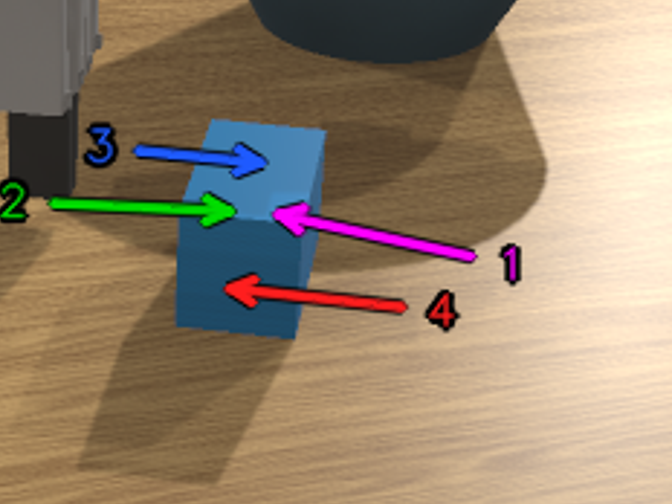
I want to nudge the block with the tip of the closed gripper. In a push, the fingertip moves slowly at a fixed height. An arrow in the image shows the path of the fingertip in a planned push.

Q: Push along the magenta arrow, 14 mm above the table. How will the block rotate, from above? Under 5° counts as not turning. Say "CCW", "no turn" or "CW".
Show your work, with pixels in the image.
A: The push goes from [471, 256] to [279, 214].
In the image, it goes mostly left.
The center of mass is at [252, 225]. Projected to the push's height, it's at [251, 233].
The push's line passes above the center of mass.
Pushing left, above the center of mass, turns it counterclockwise.
Answer: CCW
